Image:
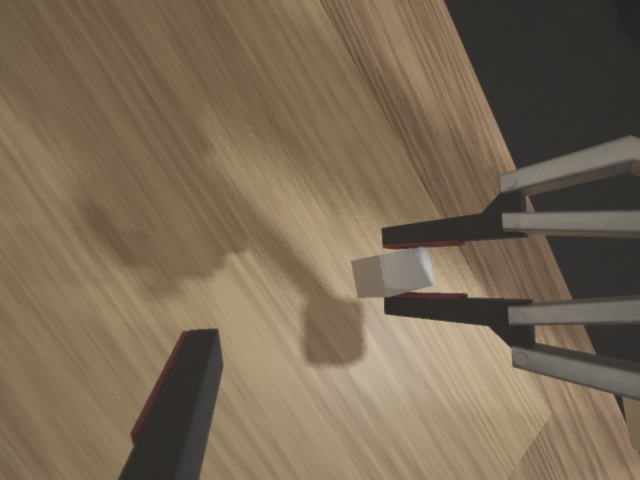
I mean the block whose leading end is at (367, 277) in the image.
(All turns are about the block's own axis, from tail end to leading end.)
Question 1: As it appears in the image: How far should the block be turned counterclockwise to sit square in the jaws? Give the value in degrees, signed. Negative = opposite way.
-4
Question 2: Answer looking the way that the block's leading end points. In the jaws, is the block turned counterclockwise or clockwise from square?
Clockwise
